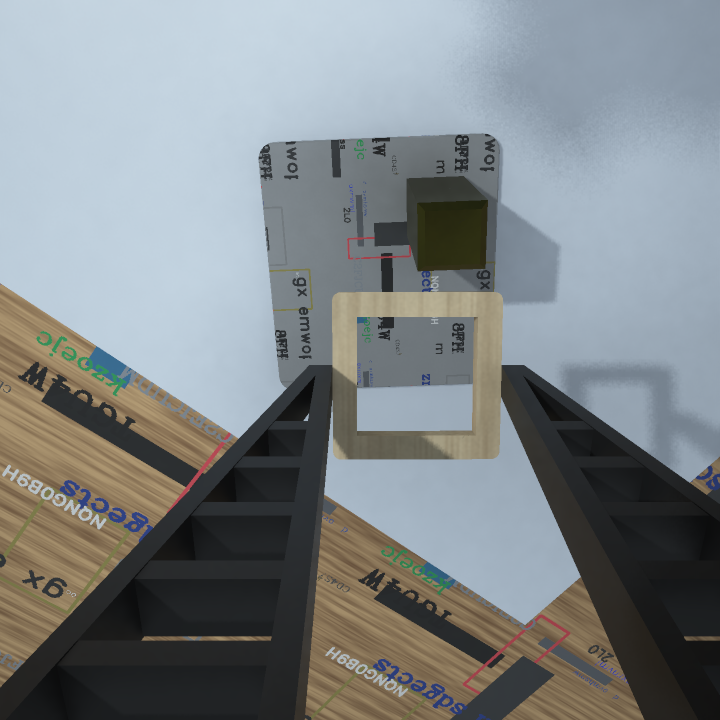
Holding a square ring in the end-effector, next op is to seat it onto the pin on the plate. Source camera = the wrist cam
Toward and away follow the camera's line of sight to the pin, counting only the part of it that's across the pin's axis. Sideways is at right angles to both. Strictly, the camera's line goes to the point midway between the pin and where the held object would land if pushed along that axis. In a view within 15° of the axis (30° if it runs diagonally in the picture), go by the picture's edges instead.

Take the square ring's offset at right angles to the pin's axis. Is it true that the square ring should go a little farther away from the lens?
No

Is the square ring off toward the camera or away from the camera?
away from the camera

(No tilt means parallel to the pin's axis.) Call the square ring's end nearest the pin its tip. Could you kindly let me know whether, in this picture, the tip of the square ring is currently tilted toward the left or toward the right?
The tip is tilted toward the left.

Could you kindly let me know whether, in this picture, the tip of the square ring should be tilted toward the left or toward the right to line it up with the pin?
The tip should be tilted toward the right.

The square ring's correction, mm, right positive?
18.2 mm

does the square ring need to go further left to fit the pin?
no

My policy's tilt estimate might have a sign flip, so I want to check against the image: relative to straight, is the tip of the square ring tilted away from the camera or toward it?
The tip is tilted away from the camera.

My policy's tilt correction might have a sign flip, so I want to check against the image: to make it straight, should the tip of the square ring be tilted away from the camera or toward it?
The tip should be tilted toward the camera.

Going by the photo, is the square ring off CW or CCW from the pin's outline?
It's off 2° CW.

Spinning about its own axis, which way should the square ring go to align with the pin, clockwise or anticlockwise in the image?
It should go anticlockwise.

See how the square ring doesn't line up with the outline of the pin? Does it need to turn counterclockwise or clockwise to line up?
counterclockwise
